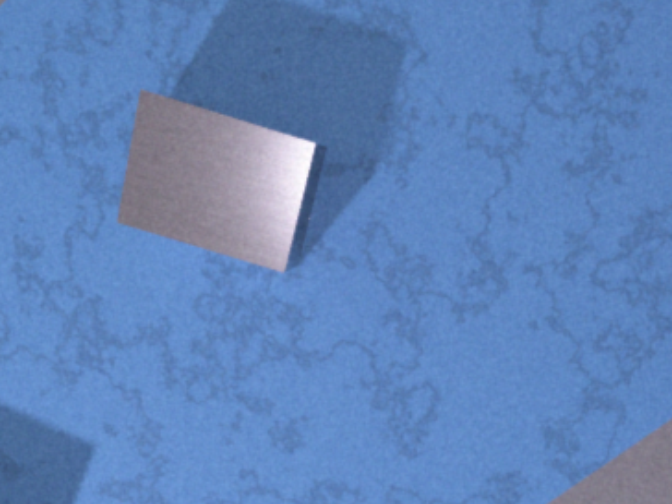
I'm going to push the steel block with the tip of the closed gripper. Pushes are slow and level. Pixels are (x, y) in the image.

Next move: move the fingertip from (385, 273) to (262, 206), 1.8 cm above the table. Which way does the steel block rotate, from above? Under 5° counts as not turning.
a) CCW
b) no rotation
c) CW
b
